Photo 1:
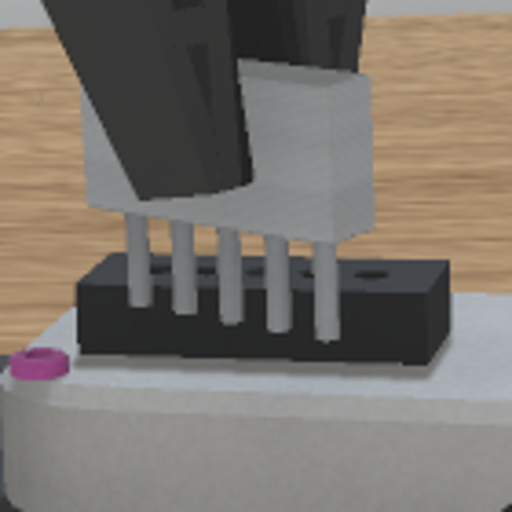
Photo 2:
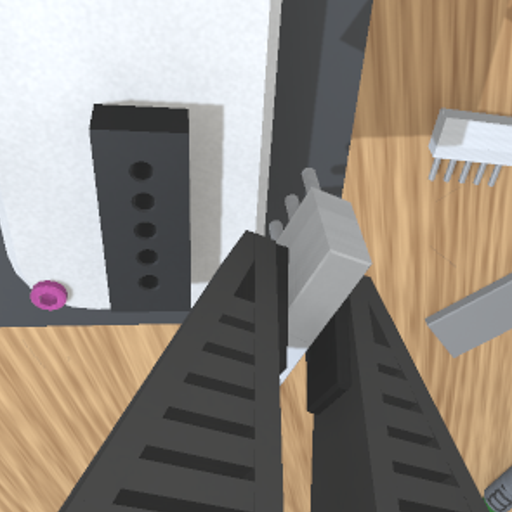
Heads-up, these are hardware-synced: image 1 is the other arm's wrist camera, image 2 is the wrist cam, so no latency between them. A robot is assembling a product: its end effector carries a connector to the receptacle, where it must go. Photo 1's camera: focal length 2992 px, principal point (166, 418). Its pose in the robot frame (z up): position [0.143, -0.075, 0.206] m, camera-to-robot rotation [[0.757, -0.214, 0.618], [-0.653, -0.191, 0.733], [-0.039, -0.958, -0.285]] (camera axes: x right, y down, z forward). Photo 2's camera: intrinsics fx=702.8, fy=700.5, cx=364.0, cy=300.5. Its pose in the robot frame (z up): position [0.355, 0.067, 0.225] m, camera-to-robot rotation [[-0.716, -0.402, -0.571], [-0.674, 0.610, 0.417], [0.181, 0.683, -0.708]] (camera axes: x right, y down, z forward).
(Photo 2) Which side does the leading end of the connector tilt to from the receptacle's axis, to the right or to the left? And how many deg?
2 deg left
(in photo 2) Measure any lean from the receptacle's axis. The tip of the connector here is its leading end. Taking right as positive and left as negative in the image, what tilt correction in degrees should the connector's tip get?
2°
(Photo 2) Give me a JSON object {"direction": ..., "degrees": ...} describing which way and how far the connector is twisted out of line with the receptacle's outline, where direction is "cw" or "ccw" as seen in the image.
{"direction": "cw", "degrees": 24}
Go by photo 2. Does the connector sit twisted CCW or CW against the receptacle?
It sits twisted 24° CW.
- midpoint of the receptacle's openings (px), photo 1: (263, 272)
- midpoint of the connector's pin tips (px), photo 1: (232, 320)
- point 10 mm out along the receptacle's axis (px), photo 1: (260, 165)
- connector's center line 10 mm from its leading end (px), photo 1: (227, 208)
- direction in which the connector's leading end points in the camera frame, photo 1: [0.05, 0.95, 0.32]
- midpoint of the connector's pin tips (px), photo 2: (275, 225)
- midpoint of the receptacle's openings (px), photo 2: (146, 231)
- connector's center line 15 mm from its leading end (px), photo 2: (290, 292)
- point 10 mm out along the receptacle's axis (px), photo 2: (143, 276)
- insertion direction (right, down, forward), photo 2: [-0.18, -0.68, 0.71]
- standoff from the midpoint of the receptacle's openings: 0.4 mm
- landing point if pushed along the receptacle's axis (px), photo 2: (275, 224)
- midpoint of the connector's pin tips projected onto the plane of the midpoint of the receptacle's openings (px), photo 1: (232, 324)
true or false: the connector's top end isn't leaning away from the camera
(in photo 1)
true
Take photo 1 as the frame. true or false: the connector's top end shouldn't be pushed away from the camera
false
